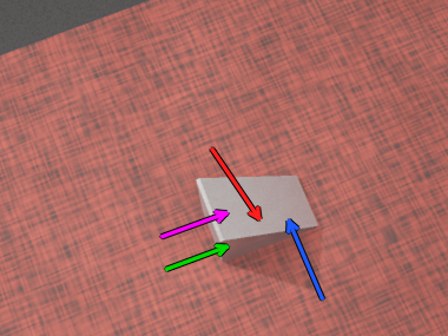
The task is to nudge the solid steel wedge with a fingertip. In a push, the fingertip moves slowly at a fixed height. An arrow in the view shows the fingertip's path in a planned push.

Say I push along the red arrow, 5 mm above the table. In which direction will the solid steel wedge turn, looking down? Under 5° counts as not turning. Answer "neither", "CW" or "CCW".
CW
